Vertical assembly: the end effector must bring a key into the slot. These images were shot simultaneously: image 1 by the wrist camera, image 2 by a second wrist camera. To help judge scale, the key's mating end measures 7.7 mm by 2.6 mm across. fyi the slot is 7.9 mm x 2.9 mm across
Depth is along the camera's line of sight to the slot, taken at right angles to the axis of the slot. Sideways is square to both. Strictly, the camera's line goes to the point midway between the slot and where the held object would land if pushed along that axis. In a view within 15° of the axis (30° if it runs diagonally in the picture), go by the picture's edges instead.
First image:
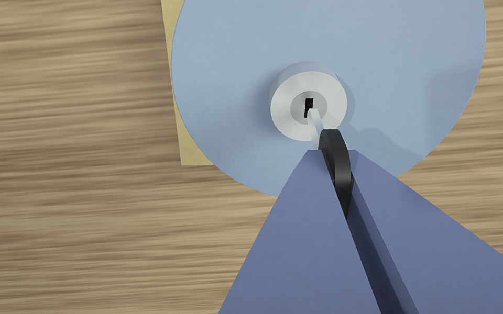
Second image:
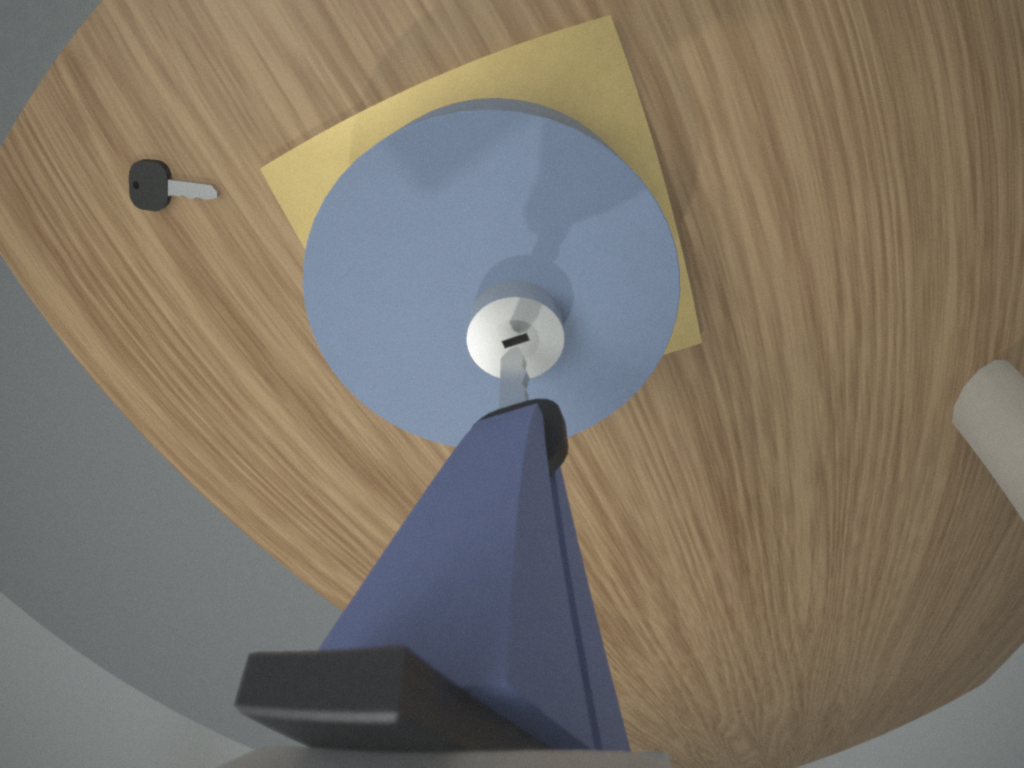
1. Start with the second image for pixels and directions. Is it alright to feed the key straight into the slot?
Yes. It's lined up and straight, so push it straight in.
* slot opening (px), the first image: (308, 108)
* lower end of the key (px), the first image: (310, 115)
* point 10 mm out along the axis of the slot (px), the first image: (312, 120)
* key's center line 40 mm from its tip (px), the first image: (332, 182)
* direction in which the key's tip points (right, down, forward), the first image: [0.00, -0.53, 0.85]
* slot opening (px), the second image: (515, 340)
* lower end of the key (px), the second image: (515, 351)
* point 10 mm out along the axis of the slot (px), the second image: (515, 359)
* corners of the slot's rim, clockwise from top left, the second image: (501, 340), (526, 332), (530, 340), (504, 348)
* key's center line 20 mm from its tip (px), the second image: (515, 394)
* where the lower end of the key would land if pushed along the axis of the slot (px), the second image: (515, 340)
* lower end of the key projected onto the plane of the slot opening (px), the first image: (308, 108)
